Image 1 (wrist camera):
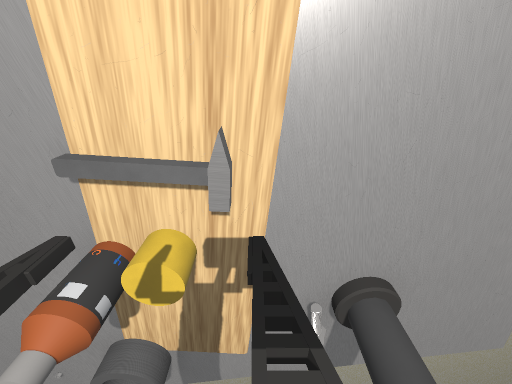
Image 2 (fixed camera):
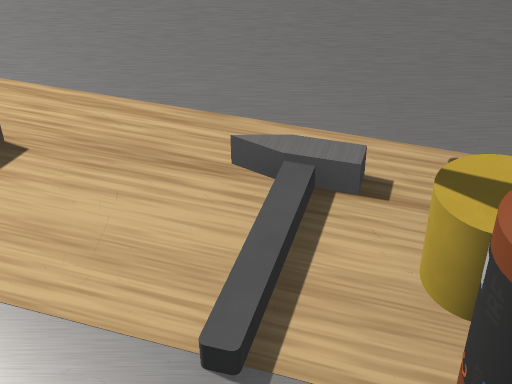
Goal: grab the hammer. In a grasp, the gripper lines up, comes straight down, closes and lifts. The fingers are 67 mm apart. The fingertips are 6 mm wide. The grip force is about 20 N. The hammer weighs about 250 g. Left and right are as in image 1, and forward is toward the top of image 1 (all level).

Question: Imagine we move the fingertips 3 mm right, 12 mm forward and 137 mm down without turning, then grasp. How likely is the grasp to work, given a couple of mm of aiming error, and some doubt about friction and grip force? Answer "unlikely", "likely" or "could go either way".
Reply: could go either way
